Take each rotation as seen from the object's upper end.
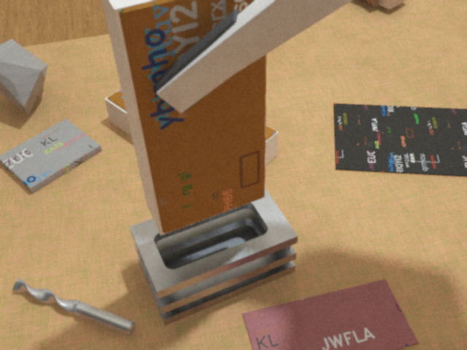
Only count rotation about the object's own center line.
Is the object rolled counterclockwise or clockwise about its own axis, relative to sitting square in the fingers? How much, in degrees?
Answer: Counterclockwise, 30°

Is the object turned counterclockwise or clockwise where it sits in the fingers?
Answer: Counterclockwise
